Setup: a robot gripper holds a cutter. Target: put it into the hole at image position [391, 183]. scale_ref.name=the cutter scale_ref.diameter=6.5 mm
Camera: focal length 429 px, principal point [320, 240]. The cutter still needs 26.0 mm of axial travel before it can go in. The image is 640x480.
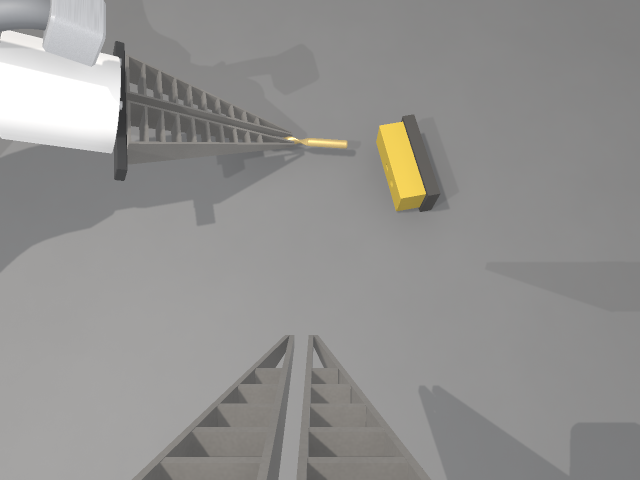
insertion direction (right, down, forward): [0.98, -0.18, 0.07]
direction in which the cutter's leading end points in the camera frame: [1.00, 0.07, -0.02]
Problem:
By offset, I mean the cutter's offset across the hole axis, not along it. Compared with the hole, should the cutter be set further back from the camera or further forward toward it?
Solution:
Further forward
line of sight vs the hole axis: 75°
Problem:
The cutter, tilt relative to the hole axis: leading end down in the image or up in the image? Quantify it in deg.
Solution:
14° down
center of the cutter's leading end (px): [347, 144]
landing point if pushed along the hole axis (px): [379, 139]
